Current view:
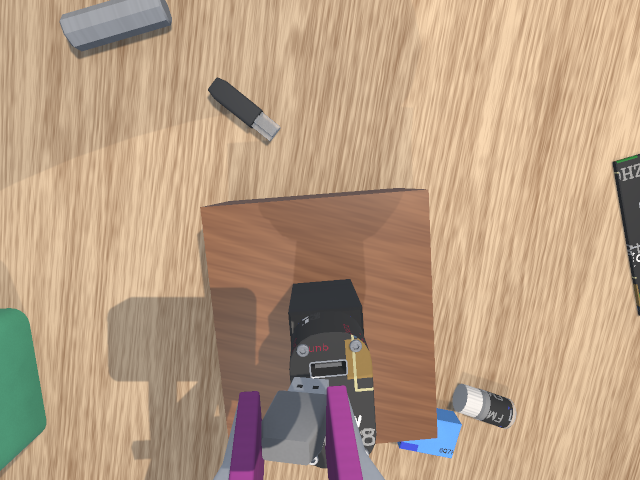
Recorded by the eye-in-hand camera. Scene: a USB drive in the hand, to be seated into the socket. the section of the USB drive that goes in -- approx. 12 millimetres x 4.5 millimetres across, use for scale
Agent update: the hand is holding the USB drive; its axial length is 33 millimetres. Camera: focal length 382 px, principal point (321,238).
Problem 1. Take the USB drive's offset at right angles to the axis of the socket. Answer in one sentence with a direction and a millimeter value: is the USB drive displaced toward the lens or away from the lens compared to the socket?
It is displaced 1.8 mm away from the lens.
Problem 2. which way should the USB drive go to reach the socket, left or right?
right
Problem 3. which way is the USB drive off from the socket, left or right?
left
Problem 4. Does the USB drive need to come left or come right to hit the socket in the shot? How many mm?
Right, 6.2 mm
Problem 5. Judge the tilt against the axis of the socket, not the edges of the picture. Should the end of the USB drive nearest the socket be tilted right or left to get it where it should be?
left
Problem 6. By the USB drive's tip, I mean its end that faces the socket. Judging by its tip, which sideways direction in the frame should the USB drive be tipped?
Left
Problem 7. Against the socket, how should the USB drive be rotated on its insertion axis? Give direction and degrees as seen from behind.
Anticlockwise 3°
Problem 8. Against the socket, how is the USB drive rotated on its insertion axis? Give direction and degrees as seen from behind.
Clockwise 3°
